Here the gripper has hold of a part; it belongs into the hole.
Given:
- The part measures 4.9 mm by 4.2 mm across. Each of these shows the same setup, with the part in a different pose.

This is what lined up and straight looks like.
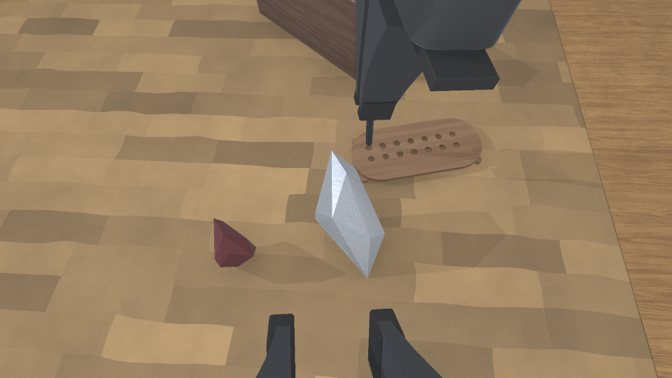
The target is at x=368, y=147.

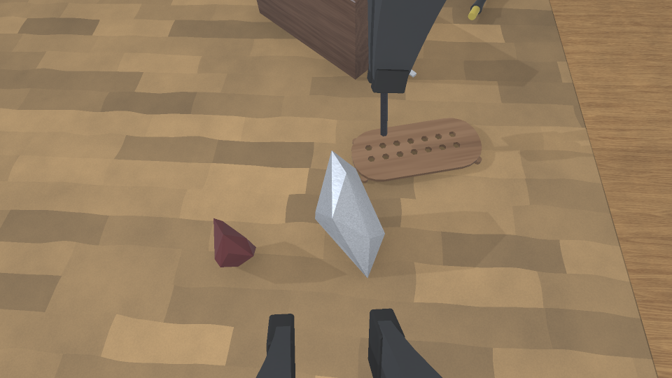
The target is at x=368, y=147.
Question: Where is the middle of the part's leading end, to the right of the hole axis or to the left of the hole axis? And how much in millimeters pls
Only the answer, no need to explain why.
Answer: right, 10 mm

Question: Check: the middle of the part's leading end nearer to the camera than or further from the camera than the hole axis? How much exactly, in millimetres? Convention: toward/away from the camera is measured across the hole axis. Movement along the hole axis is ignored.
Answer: further, 3 mm

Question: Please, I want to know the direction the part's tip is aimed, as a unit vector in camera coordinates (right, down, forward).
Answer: [0.08, 0.72, 0.69]

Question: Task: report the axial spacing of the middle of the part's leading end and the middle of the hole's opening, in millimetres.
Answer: 12 mm

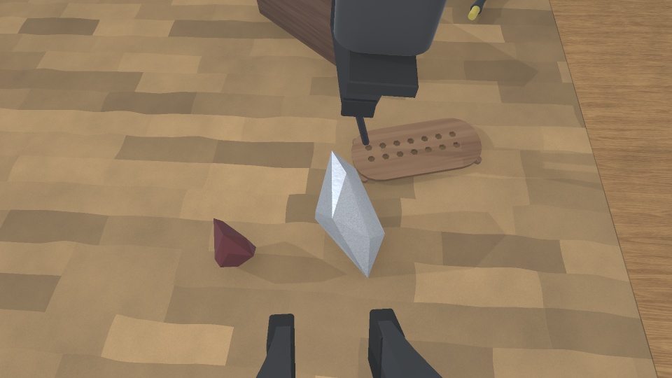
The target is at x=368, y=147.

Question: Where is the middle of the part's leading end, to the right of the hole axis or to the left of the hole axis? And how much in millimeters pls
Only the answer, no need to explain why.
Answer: left, 2 mm

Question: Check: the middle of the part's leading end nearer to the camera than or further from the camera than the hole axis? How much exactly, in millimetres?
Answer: nearer, 1 mm

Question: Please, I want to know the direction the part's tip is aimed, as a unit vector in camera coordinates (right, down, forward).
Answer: [0.23, 0.54, 0.81]

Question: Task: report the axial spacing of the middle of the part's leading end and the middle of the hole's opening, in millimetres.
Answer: 7 mm

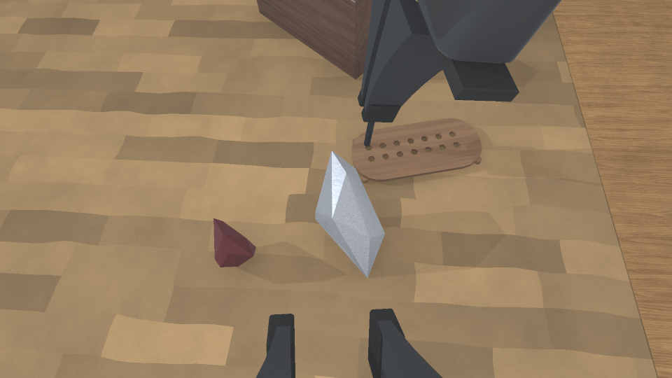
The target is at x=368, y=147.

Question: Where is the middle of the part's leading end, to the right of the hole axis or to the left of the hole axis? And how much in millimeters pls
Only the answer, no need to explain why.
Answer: left, 1 mm

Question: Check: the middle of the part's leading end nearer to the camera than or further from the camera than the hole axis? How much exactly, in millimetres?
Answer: further, 2 mm

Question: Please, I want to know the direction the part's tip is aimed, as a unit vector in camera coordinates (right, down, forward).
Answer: [-0.05, 0.47, 0.88]

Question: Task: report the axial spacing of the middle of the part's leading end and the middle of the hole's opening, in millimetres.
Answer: 2 mm

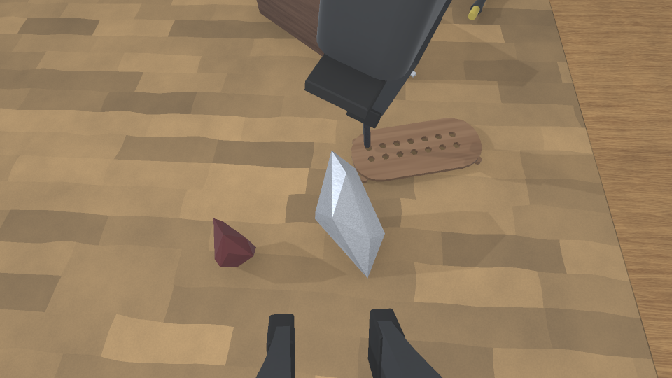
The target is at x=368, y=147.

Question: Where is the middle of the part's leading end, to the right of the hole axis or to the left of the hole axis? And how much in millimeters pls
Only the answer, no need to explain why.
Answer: left, 1 mm

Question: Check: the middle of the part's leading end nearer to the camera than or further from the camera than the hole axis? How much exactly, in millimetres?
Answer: nearer, 1 mm

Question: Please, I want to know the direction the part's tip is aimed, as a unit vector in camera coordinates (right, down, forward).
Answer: [0.09, 0.49, 0.87]

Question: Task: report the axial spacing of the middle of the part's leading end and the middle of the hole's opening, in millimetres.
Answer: 4 mm

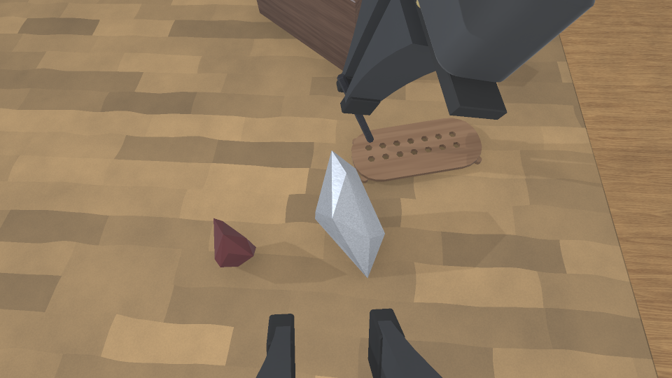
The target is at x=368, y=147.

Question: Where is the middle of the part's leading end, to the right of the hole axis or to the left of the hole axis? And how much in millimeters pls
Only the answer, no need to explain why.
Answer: right, 1 mm

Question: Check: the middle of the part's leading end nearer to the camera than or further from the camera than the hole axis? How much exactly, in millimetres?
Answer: further, 1 mm

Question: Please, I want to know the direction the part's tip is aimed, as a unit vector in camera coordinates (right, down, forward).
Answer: [0.37, 0.55, 0.74]

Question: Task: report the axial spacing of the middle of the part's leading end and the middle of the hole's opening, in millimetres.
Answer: 8 mm

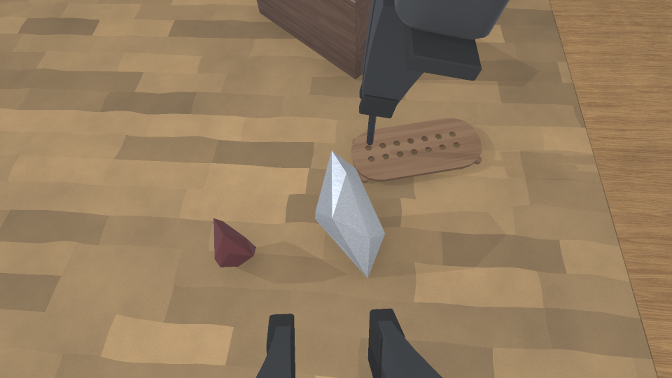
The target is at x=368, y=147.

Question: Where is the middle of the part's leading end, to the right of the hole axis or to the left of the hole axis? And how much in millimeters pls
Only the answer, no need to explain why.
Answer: right, 1 mm

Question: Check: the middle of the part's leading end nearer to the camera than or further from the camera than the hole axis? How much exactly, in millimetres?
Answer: nearer, 2 mm

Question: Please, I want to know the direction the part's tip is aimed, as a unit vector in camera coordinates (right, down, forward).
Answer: [0.01, 0.53, 0.85]

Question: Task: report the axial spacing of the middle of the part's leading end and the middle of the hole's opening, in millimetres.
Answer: 9 mm

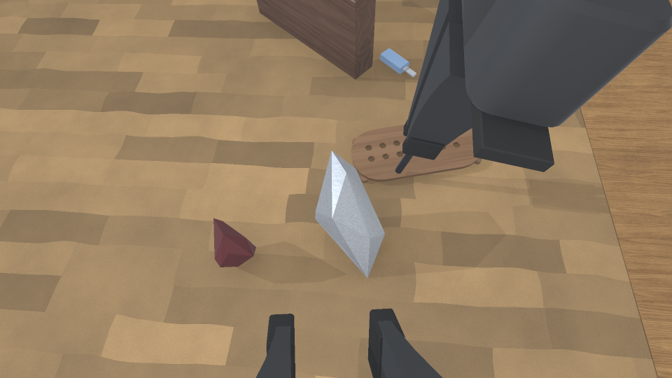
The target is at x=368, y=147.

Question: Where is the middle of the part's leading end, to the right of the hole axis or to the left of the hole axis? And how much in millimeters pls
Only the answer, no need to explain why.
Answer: right, 22 mm

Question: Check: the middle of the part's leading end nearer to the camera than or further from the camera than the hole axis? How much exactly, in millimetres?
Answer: nearer, 19 mm

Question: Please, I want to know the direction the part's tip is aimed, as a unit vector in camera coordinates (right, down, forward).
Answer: [-0.17, 0.42, 0.89]

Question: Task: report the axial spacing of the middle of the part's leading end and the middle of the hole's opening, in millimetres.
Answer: 3 mm
